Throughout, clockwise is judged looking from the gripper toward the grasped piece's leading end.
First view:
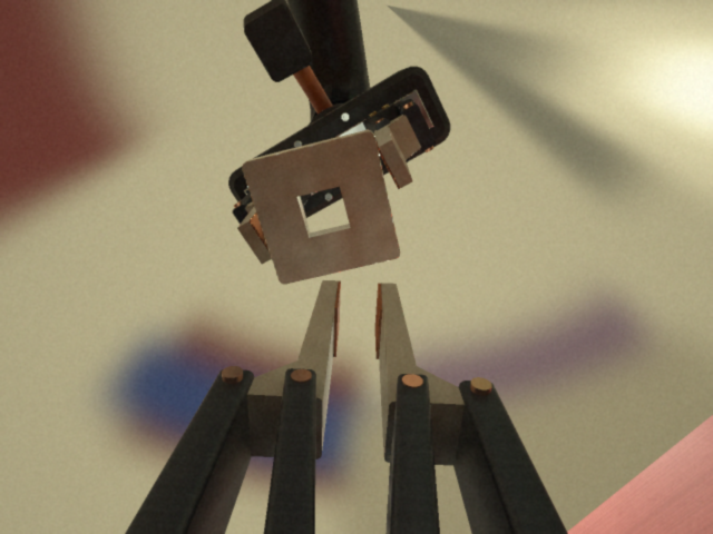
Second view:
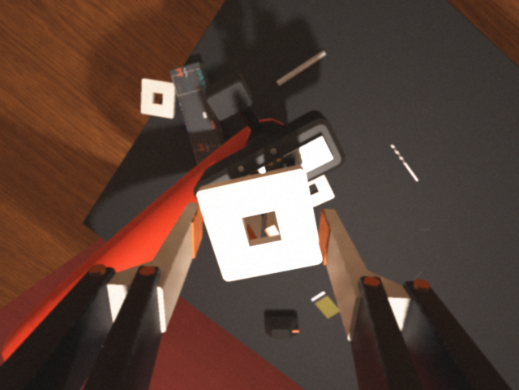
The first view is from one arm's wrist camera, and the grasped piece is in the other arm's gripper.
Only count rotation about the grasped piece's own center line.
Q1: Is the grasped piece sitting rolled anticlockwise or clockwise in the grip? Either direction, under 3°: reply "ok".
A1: anticlockwise
